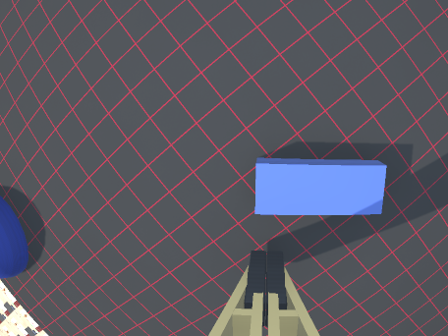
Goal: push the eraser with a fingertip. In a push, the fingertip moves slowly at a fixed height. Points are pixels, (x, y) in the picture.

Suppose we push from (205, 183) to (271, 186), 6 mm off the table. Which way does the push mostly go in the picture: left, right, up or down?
right

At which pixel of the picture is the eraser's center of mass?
(319, 186)

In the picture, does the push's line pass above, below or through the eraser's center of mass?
Through it

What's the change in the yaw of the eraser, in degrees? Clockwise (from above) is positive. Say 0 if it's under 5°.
0
